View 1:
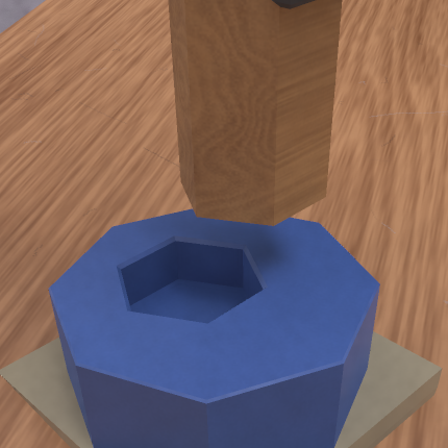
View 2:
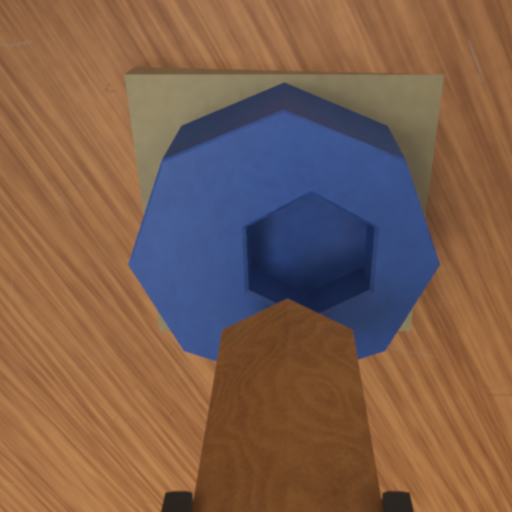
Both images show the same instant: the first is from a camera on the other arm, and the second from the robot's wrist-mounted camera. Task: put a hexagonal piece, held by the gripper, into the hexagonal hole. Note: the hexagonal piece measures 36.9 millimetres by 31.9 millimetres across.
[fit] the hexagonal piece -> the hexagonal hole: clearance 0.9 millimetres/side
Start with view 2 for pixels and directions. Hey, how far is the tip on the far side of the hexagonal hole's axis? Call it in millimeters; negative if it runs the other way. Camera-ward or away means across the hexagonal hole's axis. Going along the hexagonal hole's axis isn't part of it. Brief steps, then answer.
View 2: tip at (287,359), hexagonal hole at (309,261)
View 1: tip at (251,189), hexagonal hole at (189,275)
Let g be the gap along the axis, d the offset away from view 2's camera, and s the offset to the right in view 2
s ≈ -6.6 mm
In view 2 it looks 24.2 mm out along the axis: 0.51 g + 0.86 d + 0.04 s = 24.2
In view 1 it looks 20.2 mm out along the axis: 0.83 g + 0.38 d + 0.42 s = 20.2
Solving: g = 20.1 mm, d = 16.5 mm
Final answer: 16.5
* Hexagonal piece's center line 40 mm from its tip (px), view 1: (252,14)
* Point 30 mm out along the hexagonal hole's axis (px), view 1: (182,168)
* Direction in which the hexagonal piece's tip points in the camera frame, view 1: [0.04, 0.75, 0.66]
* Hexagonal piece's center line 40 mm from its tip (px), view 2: (287,498)
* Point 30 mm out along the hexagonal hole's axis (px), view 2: (314,329)
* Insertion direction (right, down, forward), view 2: [0.00, -0.48, 0.88]
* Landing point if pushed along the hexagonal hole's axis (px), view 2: (287,311)
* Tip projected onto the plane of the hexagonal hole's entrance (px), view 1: (251,259)
